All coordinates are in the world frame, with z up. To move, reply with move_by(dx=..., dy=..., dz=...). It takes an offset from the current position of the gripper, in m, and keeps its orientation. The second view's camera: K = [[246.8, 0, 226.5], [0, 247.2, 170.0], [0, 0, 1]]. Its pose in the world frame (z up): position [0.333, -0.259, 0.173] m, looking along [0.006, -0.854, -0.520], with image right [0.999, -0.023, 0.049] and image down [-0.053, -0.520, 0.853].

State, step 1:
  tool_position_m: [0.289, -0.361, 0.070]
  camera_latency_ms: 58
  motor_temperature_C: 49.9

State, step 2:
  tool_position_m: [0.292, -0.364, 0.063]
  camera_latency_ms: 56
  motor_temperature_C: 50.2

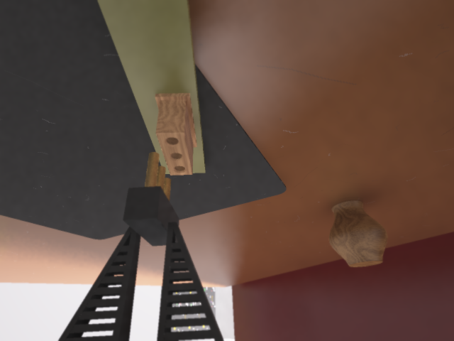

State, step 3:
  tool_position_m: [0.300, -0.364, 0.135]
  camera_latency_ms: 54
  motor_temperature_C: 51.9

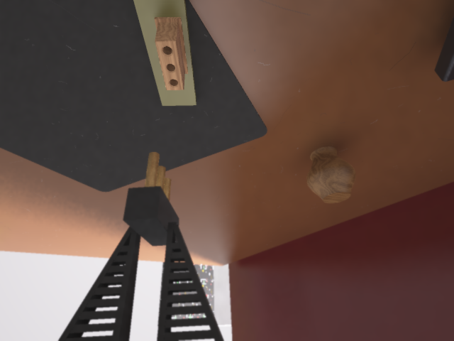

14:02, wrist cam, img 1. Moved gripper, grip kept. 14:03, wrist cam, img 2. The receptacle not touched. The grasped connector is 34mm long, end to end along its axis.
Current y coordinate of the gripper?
-0.364
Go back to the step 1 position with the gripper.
move_by(dx=-0.011, dy=0.003, dz=-0.065)
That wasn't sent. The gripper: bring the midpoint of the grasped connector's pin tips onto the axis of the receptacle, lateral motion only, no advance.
move_by(dx=0.000, dy=0.003, dz=0.000)
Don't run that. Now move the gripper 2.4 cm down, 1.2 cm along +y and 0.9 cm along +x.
move_by(dx=0.009, dy=0.012, dz=-0.024)
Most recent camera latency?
54 ms
